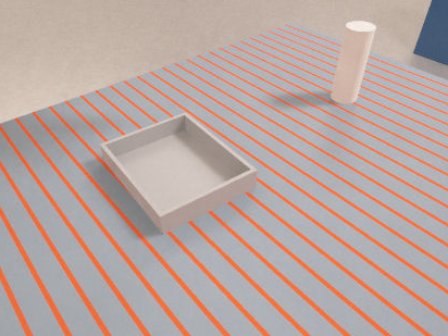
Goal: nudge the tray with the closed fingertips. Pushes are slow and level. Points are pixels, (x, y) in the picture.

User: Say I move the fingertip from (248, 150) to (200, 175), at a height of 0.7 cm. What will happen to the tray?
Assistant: It slides, and turns clockwise by about 15° (seen from above).
